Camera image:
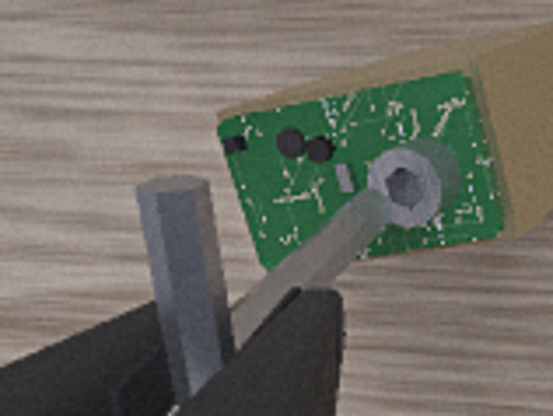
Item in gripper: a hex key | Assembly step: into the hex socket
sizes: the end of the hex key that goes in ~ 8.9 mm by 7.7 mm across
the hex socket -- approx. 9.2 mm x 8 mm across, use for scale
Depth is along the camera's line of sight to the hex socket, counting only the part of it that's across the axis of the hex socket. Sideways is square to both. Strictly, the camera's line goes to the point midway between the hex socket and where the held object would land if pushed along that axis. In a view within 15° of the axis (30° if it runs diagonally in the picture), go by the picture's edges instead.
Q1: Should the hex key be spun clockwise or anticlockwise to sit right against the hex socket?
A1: anticlockwise

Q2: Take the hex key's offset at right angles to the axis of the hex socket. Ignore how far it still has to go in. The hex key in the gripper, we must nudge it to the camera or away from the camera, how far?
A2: To the camera, 2 mm.

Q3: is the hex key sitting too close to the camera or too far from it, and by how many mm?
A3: too far from the camera, 2 mm

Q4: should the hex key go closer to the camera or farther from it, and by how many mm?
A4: closer to the camera, 2 mm

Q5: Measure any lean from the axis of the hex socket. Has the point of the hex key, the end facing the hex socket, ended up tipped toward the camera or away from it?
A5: Away from it

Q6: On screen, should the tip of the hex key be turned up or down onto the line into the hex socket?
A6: down
